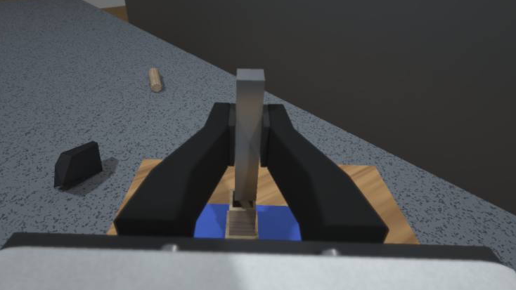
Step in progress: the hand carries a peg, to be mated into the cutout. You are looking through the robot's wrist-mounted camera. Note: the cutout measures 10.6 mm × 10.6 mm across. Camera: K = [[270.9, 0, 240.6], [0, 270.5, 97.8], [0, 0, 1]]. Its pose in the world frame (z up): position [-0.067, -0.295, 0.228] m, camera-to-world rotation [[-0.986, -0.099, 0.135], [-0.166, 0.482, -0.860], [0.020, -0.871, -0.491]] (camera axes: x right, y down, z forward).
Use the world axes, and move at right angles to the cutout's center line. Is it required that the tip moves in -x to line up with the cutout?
no
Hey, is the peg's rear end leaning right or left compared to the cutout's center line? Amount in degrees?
0°
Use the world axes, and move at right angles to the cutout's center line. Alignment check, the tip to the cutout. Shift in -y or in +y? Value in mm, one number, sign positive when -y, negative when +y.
3
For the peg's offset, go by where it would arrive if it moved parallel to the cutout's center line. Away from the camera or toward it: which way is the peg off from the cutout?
toward
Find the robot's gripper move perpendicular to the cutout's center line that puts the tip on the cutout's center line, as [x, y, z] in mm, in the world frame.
[1.5, -2.7, 0.0]
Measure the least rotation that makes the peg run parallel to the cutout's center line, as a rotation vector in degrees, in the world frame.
[0, 0, 0]
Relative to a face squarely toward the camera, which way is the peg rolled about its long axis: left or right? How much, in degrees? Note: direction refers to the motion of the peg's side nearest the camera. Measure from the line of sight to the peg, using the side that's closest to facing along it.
right, 2°
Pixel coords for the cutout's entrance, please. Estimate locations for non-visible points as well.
(242,199)
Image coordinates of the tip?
(245,192)
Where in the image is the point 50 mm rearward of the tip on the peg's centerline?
(249,104)
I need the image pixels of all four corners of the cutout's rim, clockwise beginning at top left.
(233,190), (252,191), (253,207), (232,207)
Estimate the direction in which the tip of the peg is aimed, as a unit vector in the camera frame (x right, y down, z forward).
[-0.02, 0.87, 0.49]
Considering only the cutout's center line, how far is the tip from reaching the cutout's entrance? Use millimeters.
8 mm
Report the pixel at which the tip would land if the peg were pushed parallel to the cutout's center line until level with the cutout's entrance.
(244,203)
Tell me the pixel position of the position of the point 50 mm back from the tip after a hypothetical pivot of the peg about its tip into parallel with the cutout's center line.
(248,105)
